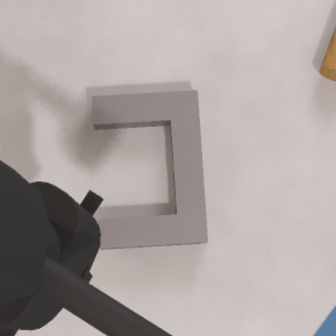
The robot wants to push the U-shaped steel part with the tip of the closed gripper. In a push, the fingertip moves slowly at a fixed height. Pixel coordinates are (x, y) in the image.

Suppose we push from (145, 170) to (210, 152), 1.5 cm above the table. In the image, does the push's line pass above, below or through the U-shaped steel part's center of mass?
Through it

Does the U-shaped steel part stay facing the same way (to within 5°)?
Yes
